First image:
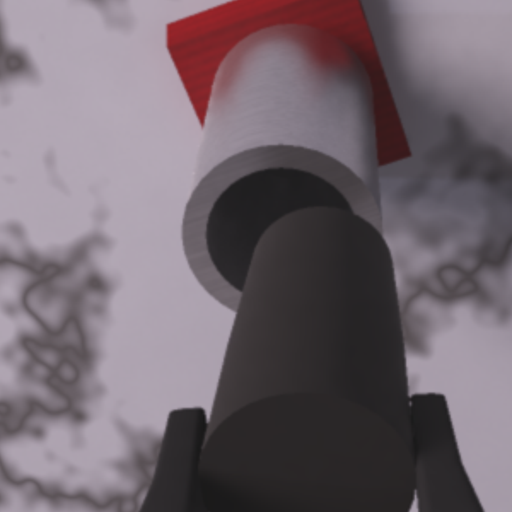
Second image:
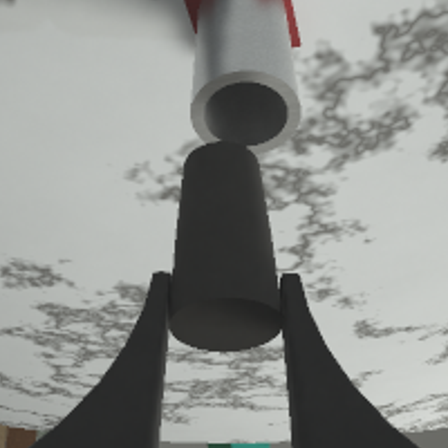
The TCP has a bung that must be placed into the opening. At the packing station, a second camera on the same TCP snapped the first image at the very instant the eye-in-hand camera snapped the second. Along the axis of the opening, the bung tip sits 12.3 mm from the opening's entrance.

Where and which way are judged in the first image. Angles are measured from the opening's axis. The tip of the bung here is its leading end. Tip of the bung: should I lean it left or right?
Left.
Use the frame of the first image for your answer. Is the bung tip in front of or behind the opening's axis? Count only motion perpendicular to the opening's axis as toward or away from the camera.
In front
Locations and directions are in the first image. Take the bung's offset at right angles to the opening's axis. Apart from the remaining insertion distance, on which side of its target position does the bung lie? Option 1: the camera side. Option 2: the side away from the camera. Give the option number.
1
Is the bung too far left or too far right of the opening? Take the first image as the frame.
right
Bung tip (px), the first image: (322, 270)
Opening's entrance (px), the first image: (282, 237)
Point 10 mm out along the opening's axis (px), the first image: (279, 284)
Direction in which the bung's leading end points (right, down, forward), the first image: [0.05, -0.53, 0.85]
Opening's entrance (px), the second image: (245, 115)
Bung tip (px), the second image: (221, 169)
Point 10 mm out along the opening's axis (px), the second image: (247, 150)
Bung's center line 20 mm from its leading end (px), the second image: (224, 258)
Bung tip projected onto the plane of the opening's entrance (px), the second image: (222, 125)
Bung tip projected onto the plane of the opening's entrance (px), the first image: (323, 213)
